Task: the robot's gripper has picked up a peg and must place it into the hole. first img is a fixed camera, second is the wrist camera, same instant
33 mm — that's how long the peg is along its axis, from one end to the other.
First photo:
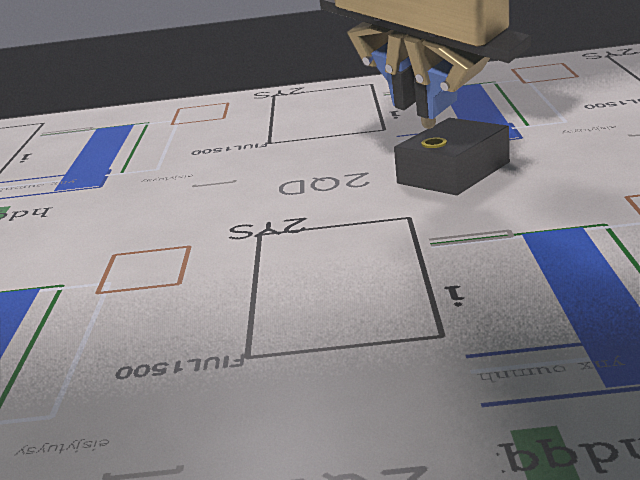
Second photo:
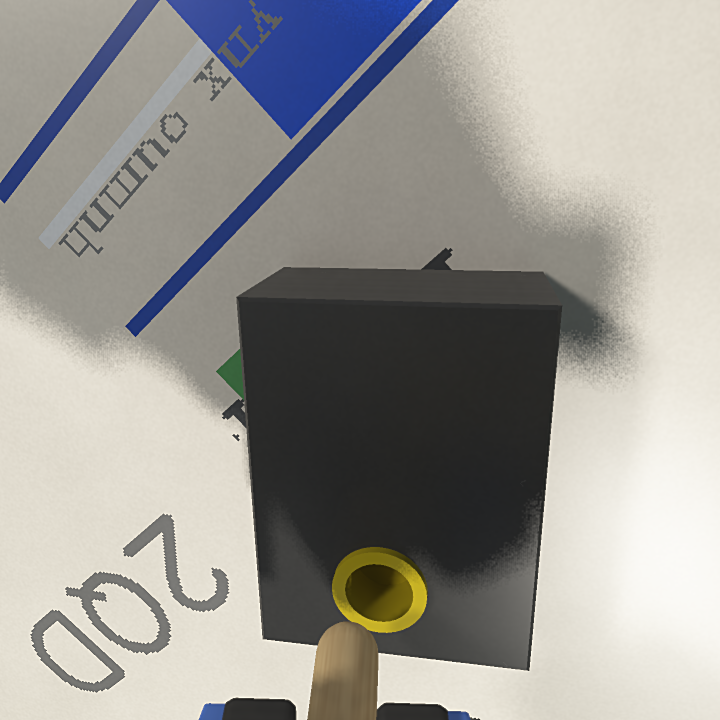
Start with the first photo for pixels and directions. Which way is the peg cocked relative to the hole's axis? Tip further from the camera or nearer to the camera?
Further
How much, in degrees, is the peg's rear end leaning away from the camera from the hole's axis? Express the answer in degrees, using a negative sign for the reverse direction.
-11.5
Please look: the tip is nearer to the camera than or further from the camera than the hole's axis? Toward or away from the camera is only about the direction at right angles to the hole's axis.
Further
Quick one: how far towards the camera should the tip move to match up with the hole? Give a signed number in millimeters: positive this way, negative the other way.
1.7
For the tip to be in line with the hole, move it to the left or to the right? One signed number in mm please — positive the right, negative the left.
2.1
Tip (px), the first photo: [429, 127]
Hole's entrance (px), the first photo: [434, 141]
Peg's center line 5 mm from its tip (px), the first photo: [428, 119]
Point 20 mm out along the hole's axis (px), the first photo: [431, 105]
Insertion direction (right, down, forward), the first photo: [0.11, 0.90, 0.42]
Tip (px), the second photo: [349, 629]
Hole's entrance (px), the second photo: [378, 593]
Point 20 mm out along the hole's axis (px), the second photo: [352, 716]
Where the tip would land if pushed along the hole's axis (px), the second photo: [359, 590]
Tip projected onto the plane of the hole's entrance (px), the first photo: [429, 141]
